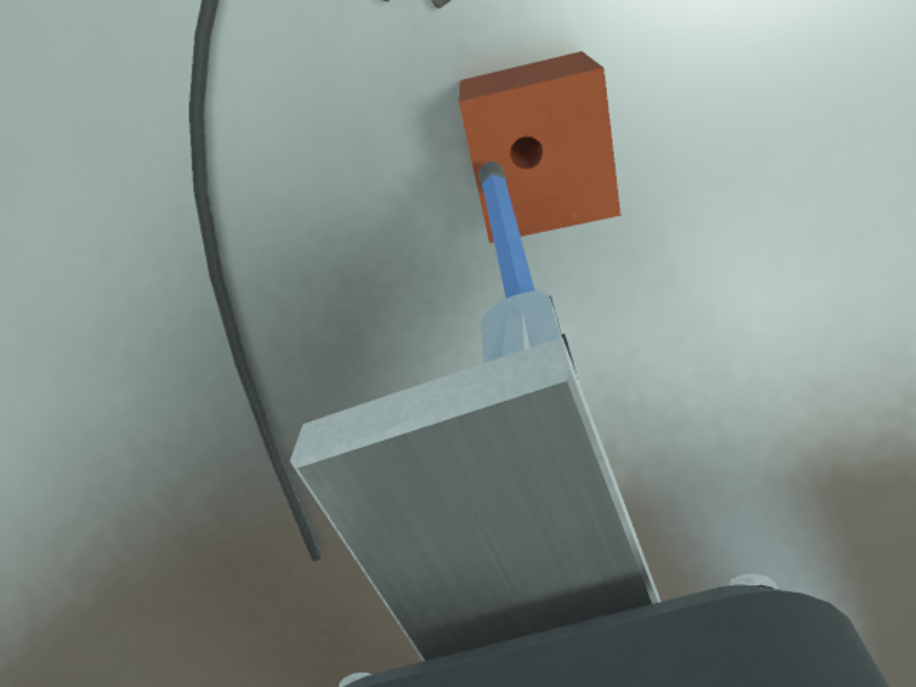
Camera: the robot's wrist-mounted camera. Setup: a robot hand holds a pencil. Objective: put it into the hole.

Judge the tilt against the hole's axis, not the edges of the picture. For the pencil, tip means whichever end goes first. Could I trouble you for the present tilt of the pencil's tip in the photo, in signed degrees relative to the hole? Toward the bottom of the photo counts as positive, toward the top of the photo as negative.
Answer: -8°
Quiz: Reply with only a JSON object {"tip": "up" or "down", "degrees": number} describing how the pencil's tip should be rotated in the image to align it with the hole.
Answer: {"tip": "down", "degrees": 8}
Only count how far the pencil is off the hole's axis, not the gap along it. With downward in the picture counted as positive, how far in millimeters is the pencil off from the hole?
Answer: +4.0 mm
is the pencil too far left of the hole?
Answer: yes
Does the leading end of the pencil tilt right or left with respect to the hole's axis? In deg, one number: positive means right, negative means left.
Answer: -4
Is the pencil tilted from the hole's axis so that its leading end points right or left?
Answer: left
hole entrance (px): x=526, y=153
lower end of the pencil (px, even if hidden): x=490, y=172
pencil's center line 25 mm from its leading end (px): x=499, y=206
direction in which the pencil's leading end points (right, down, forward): [-0.06, -0.61, 0.79]
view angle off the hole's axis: 14°
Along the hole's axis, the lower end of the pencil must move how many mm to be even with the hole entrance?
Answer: Hard to tell from nearly end-on: roughly 0 to 25 mm. A side view would settle it.
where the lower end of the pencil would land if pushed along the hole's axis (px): x=490, y=164
